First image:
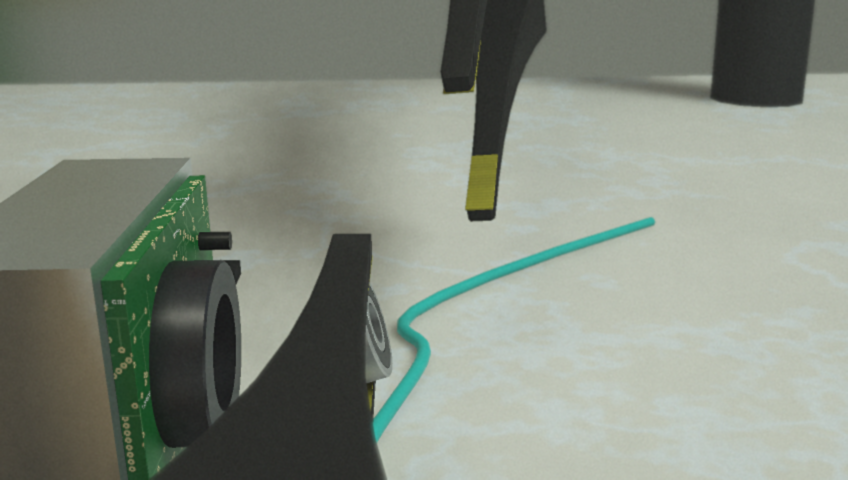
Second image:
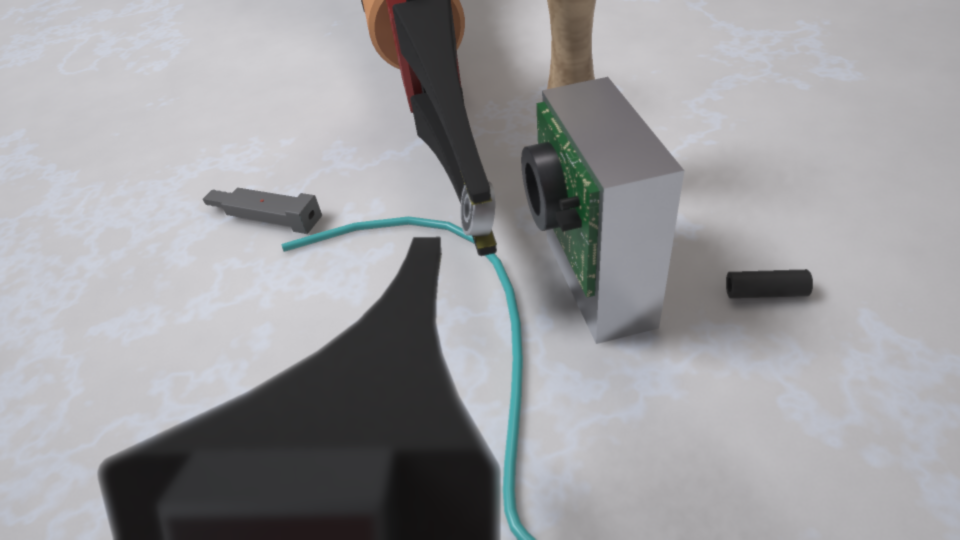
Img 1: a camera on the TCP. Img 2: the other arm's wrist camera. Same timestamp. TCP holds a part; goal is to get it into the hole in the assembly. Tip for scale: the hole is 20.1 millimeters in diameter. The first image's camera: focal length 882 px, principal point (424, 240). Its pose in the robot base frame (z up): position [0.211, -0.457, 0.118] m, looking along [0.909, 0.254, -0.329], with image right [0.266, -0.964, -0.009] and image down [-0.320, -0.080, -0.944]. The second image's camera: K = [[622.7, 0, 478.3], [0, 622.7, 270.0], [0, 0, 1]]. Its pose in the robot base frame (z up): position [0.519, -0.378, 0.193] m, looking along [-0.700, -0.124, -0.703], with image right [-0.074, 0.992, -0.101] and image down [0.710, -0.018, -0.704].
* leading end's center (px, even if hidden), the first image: (335, 334)
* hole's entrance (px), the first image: (225, 351)
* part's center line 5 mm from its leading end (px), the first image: (361, 326)
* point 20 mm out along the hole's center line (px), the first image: (341, 349)
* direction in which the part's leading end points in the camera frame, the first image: [-0.95, 0.29, 0.11]
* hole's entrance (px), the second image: (532, 189)
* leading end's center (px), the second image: (487, 208)
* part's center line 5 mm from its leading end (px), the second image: (474, 208)
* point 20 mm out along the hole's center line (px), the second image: (480, 201)
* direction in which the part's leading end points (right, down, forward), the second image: [0.96, 0.02, 0.27]
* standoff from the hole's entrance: 19 mm
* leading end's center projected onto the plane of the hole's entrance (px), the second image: (536, 197)
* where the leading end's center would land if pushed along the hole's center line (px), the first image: (230, 336)
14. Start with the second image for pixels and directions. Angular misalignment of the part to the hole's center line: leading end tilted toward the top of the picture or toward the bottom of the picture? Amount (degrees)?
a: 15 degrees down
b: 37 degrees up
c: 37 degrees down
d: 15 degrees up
a
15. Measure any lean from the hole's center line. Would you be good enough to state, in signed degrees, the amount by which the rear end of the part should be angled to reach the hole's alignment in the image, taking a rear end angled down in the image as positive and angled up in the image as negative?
+15°
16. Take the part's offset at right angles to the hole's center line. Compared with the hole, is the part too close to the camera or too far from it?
Too close
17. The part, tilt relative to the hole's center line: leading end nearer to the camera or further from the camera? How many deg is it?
further, 9 degrees
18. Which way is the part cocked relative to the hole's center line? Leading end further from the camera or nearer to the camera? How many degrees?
further, 9 degrees
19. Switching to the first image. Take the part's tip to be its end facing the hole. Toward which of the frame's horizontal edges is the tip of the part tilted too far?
Toward the bottom edge
